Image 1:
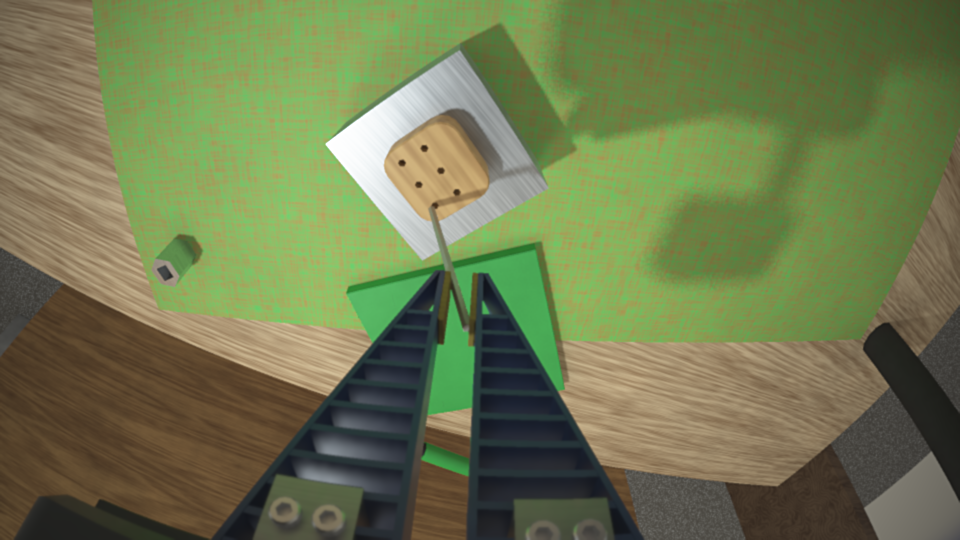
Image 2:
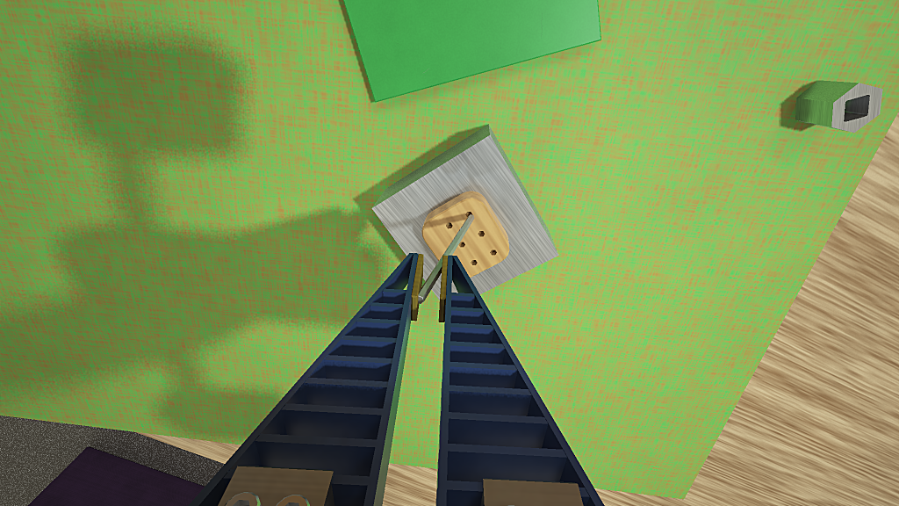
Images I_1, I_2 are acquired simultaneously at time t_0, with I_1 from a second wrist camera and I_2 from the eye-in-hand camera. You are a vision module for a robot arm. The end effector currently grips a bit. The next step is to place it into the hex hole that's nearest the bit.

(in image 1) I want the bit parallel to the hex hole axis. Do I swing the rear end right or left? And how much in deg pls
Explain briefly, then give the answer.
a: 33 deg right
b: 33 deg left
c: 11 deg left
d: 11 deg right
Leading end at [431, 208]
50 mm back along its center line: [451, 274]
If it were straight, that would be at [421, 275]
The difference has a component of 29.1 px right
At about 3.0 px/mm, that's 29.1 / 3.0 = 9.7 mm
Its rear end leans asin(9.7 / 50) = 11° that way, so its leading end points left
Answer: c
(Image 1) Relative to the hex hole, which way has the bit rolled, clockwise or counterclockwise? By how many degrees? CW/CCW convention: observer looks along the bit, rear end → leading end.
Can't tell exactly from this view: probably between 38 deg clockwise and 2 deg clockwise. A closer look or another angle would help.
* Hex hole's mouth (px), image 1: [435, 205]
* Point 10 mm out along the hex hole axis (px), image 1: [433, 216]
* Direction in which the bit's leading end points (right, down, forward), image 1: [-0.22, -0.55, 0.80]
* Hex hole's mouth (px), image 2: [469, 214]
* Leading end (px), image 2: [471, 217]
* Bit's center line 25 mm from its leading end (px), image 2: [459, 236]
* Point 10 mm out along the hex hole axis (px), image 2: [468, 222]
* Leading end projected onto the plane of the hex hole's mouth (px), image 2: [471, 214]
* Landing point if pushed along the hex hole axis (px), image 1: [432, 205]
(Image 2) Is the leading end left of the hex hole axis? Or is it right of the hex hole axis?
Right
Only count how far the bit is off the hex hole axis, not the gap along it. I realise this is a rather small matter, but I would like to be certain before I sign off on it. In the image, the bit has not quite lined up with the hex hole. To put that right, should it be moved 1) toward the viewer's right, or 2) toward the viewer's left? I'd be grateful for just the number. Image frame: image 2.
2
